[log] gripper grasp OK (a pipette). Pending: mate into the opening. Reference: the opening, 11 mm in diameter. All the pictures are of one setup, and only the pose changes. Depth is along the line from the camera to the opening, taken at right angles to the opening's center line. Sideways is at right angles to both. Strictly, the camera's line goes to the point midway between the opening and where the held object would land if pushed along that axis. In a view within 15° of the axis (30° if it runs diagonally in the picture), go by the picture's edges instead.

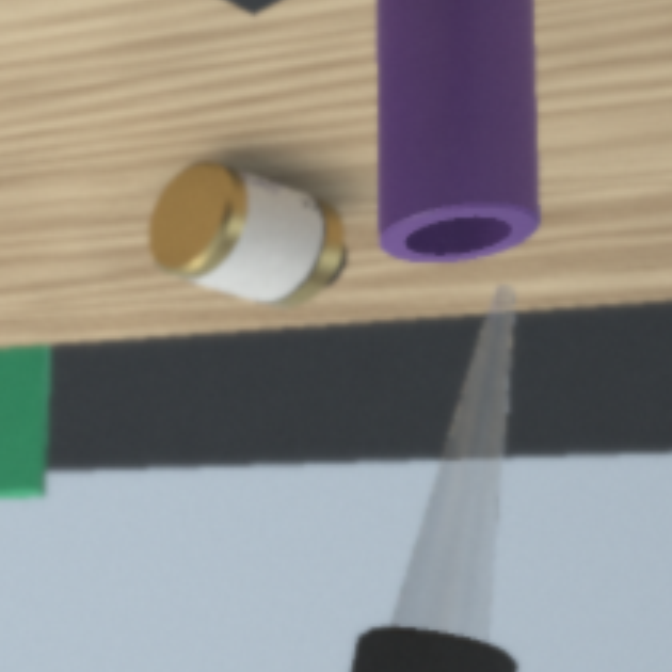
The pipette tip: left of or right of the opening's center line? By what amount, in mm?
right, 5 mm
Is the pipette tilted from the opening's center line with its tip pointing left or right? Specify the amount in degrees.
right, 10 deg
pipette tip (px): (505, 288)
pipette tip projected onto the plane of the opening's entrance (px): (504, 237)

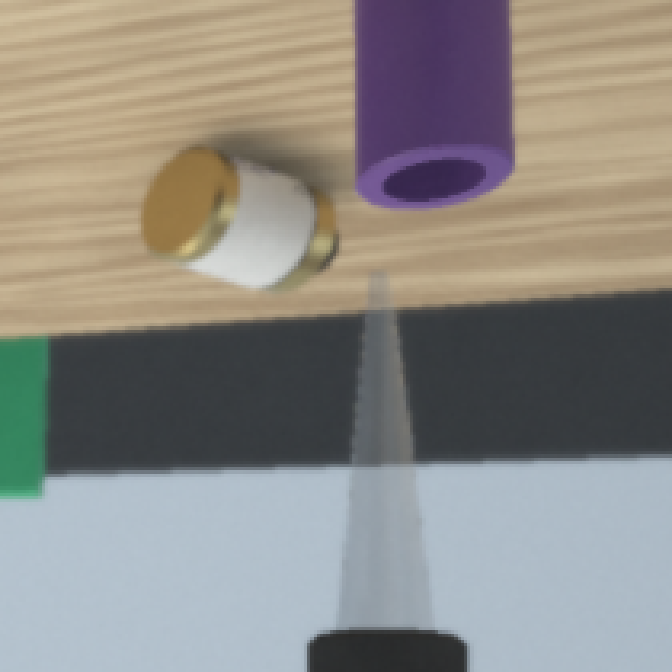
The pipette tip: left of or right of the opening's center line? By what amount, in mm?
left, 6 mm
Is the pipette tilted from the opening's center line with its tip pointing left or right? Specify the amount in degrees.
0 deg
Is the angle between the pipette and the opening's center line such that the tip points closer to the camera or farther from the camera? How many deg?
closer, 1 deg
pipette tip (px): (379, 273)
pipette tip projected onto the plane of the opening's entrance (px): (378, 179)

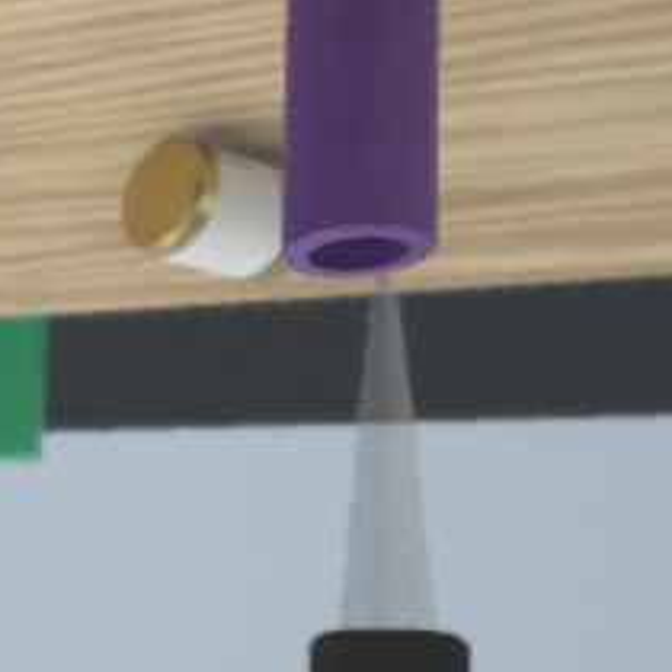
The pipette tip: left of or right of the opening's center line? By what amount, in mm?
right, 3 mm
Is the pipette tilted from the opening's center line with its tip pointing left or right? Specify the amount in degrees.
left, 1 deg
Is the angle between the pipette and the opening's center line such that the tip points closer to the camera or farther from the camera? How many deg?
farther, 2 deg
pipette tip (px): (383, 274)
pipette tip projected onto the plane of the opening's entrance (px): (384, 258)

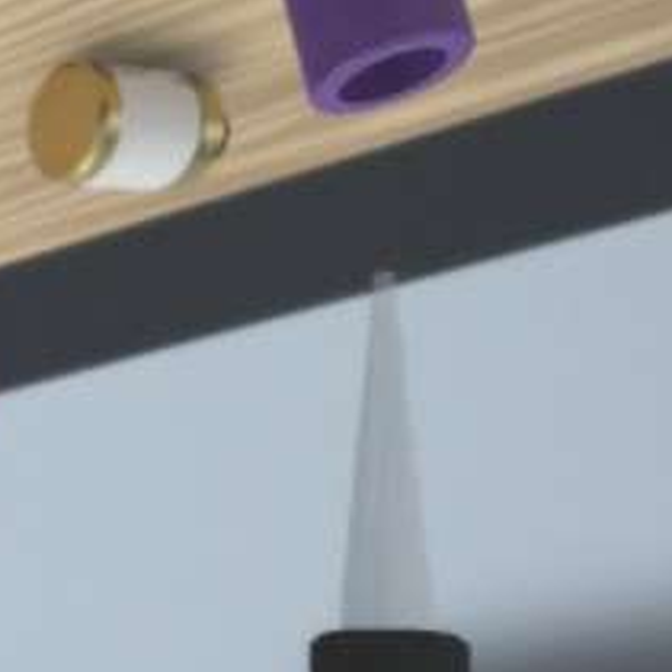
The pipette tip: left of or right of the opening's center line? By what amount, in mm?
left, 6 mm
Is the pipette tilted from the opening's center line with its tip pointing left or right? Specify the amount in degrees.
right, 12 deg
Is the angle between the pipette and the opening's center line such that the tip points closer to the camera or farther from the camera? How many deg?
farther, 8 deg
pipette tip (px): (383, 274)
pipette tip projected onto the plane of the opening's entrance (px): (347, 134)

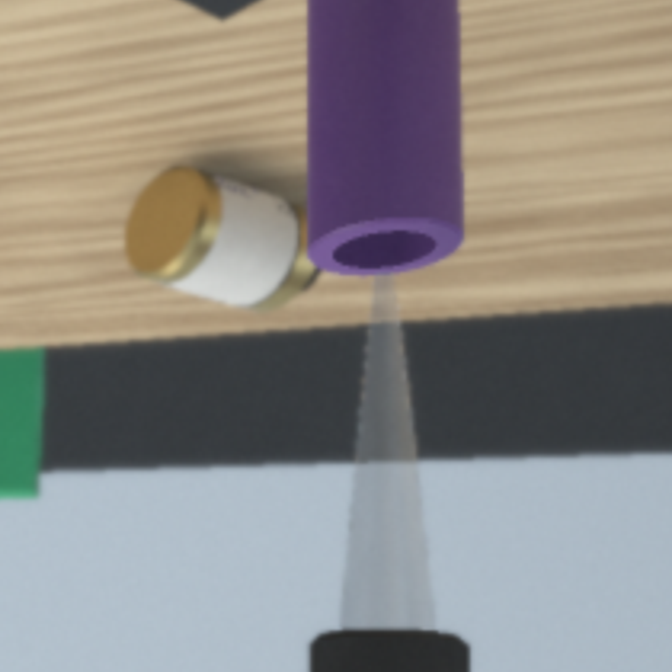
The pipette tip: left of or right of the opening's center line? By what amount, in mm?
0 mm
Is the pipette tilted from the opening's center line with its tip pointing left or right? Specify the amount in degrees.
0 deg
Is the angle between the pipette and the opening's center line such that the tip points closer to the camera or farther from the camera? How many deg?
0 deg
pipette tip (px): (383, 274)
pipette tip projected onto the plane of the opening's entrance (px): (383, 250)

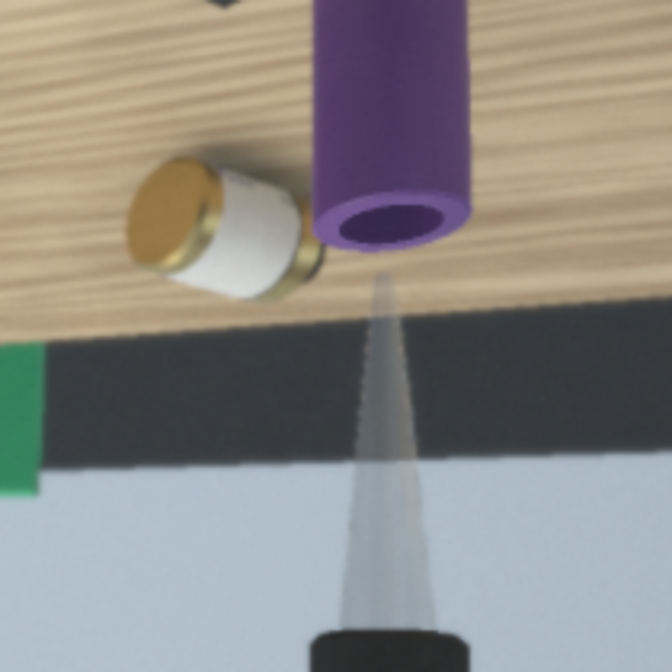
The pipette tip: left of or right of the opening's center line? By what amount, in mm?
left, 1 mm
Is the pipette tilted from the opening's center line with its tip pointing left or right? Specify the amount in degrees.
0 deg
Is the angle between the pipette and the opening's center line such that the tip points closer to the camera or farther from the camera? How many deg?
0 deg
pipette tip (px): (383, 274)
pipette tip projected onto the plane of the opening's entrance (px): (383, 233)

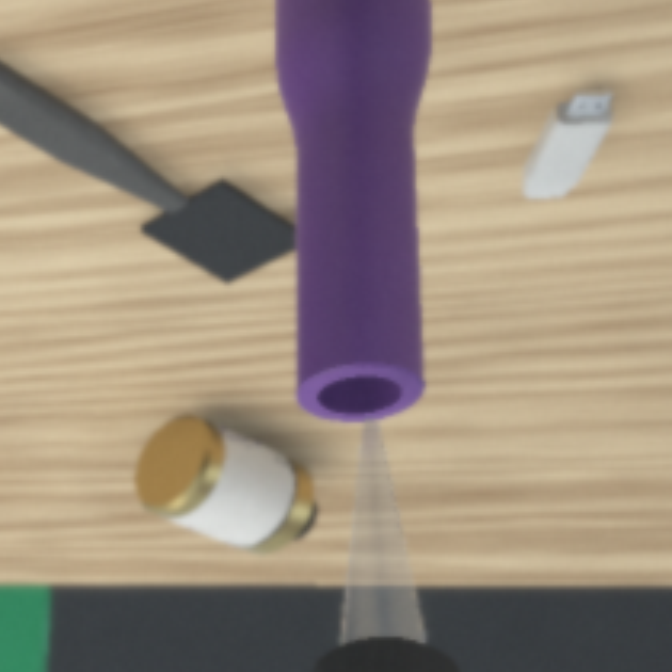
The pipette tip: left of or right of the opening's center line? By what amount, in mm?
right, 1 mm
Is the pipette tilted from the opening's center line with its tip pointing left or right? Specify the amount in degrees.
left, 1 deg
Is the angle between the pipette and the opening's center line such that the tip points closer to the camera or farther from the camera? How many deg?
farther, 17 deg
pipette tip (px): (371, 422)
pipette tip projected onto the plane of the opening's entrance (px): (370, 395)

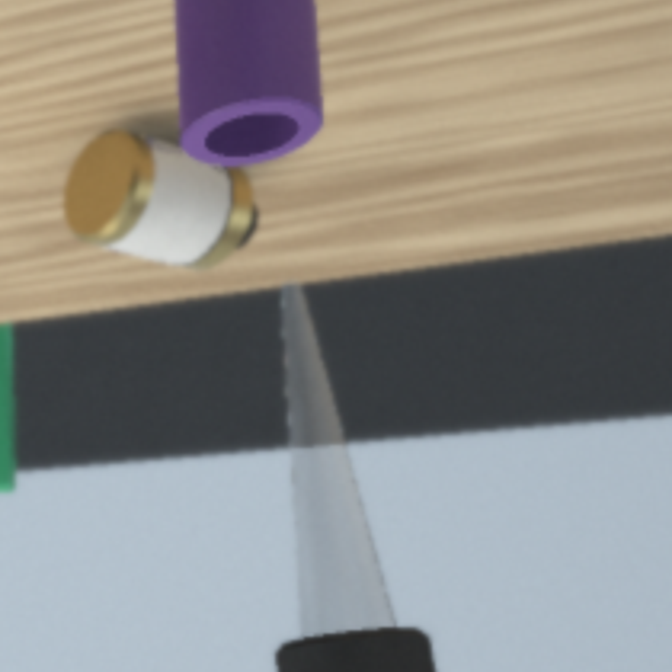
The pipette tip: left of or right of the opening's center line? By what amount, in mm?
right, 3 mm
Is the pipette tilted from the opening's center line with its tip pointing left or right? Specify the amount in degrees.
left, 5 deg
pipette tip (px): (290, 282)
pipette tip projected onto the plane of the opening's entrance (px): (279, 122)
